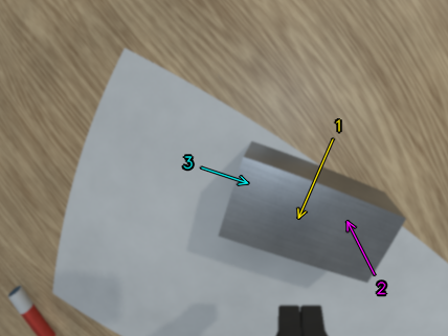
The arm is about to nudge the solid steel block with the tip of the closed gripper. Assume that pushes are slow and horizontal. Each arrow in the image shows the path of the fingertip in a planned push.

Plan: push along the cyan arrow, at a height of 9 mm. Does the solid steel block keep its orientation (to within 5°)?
Yes.
